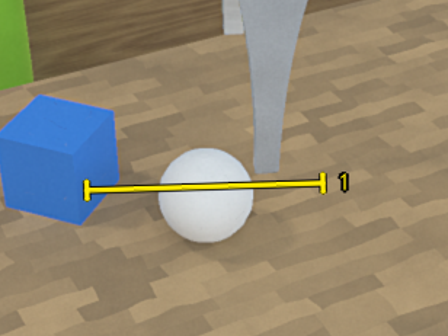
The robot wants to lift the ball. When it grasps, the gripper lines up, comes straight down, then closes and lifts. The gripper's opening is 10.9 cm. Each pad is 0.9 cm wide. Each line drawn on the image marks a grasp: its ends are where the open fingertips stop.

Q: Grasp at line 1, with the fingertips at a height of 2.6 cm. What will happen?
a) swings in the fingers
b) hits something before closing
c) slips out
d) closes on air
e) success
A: e
